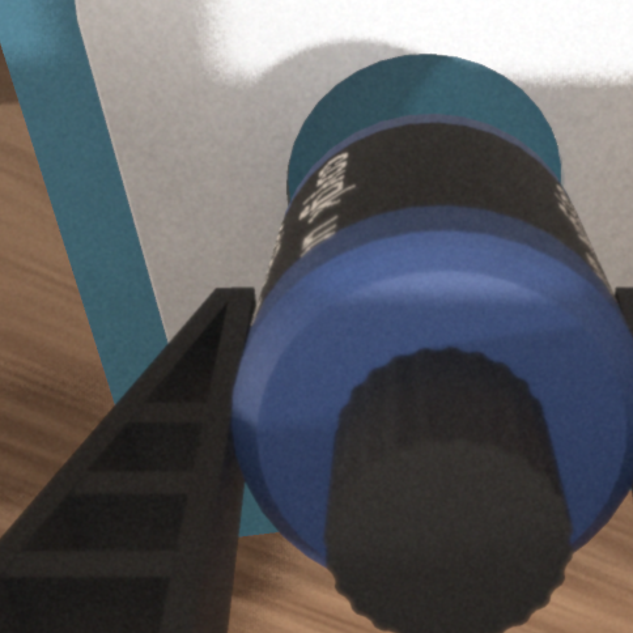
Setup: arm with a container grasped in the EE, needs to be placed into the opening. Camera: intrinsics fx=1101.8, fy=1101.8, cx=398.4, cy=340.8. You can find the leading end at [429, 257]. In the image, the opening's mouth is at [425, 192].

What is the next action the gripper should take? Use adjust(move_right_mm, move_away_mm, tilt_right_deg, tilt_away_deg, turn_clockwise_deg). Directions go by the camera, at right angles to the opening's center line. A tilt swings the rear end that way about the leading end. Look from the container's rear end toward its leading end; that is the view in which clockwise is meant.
adjust(0.0, 0.4, 0, 3, 0)

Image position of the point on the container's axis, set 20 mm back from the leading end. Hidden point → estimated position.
[434, 344]

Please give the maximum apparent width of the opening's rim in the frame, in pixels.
277

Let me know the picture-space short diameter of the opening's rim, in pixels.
261

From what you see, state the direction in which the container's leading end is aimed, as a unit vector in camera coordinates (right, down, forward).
[0.00, -0.42, 0.91]

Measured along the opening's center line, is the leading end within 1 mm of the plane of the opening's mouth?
no

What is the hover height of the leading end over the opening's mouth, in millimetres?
18.7

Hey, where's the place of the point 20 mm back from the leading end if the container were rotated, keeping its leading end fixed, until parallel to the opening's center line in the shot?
[435, 356]

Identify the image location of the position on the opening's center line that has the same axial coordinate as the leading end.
[429, 260]

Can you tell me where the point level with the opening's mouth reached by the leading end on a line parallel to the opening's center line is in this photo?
[425, 189]
